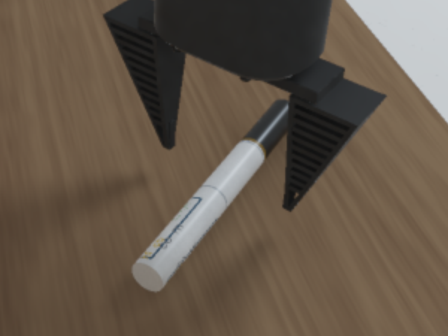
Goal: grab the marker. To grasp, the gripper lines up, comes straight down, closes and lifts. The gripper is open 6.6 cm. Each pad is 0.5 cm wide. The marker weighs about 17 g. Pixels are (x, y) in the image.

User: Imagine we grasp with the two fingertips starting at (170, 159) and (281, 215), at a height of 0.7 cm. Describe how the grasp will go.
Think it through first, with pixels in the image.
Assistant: Way in: clear.
The fingers overlap it by 0.9 cm from their tips.
Width at the pads: 1.6 cm
Once gripped, the pads press on it about 5° from head-on.
Weight: about 17 g
Center of mass: (224, 183), 0.1 cm horizontally from the middle of where it's gripped
The pads can hold that.
Answer: It's held firmly, and lifts cleanly.
